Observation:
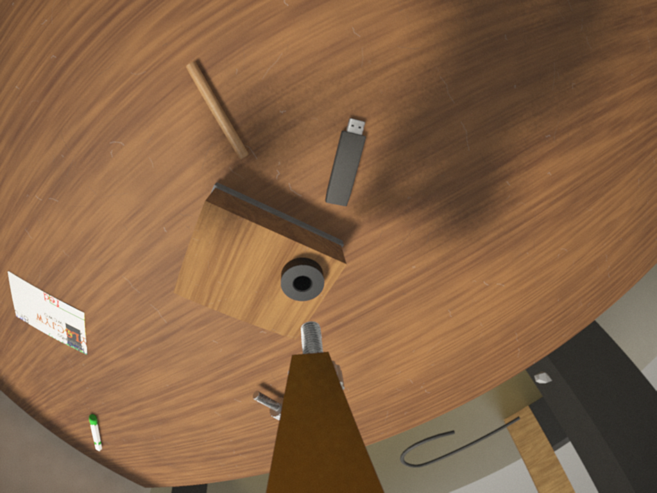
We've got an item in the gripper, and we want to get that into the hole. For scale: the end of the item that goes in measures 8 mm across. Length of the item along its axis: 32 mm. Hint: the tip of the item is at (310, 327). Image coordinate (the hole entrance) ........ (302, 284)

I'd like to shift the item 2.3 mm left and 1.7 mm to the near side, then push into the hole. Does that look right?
Yes. It's already straight, so go ahead.
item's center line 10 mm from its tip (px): (312, 345)
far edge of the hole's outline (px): (303, 291)
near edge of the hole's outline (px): (302, 276)
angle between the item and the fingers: 1°
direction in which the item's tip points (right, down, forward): [-0.10, -0.49, 0.87]
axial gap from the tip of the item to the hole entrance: 29.2 mm
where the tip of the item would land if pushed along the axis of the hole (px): (307, 286)
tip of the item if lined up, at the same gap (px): (304, 324)
